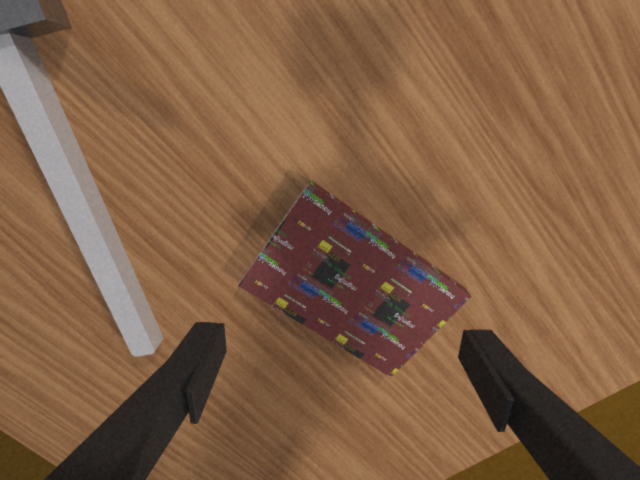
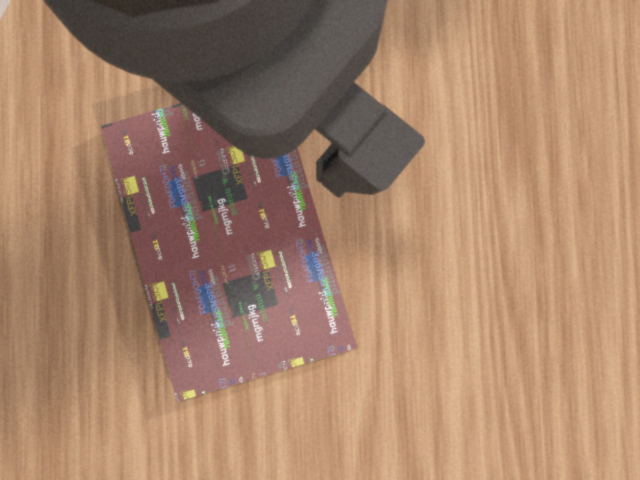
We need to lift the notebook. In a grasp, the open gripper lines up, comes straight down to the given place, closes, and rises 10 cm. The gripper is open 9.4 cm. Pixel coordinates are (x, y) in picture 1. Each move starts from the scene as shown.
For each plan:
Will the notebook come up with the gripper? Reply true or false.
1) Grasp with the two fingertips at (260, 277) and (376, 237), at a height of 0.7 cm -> false
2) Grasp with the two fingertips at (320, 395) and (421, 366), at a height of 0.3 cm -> false
